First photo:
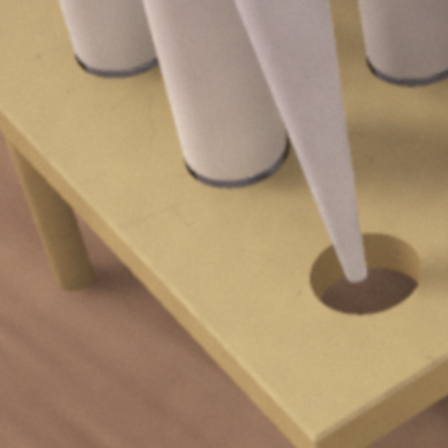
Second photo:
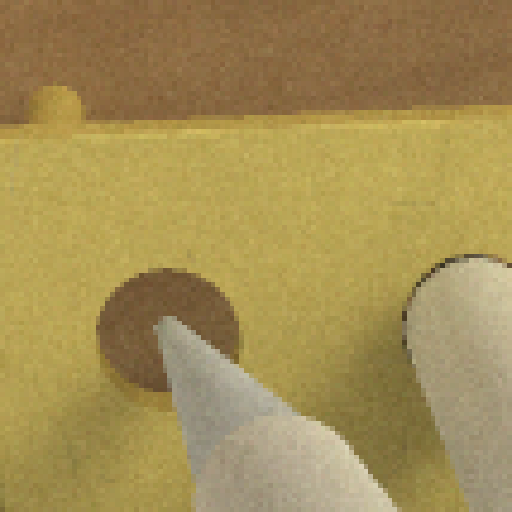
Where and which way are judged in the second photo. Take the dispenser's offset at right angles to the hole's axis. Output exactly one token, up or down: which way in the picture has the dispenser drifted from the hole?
up
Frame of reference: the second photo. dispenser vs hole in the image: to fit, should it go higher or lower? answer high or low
low
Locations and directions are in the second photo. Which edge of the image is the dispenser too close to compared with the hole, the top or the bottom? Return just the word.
top
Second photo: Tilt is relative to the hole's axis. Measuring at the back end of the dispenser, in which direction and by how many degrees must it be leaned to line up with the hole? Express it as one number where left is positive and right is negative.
+8°
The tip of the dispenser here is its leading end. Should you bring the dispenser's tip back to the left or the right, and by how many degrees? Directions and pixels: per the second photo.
The right, 8°
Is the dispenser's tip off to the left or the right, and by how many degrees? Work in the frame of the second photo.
The left, 8°
